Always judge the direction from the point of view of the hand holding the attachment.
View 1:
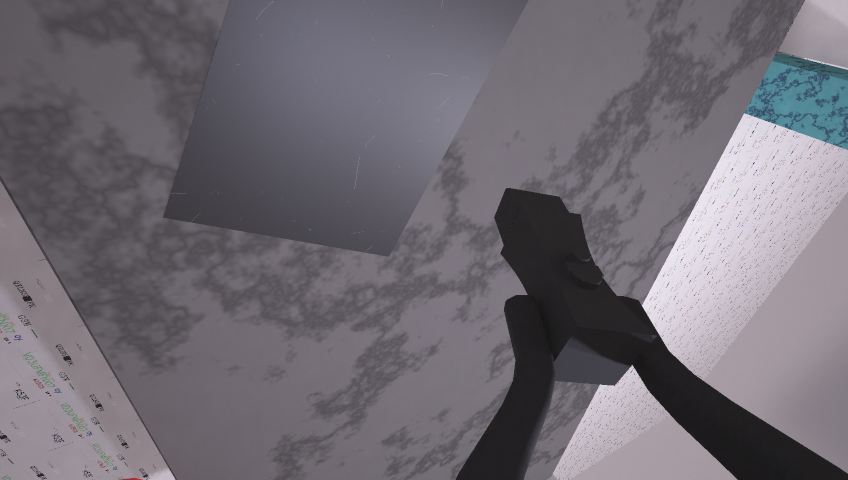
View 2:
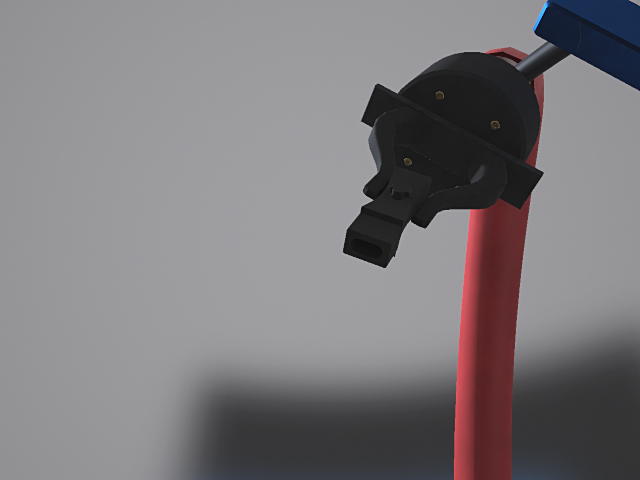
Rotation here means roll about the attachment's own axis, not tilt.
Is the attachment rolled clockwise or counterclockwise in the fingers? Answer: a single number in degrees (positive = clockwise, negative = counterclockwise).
+11
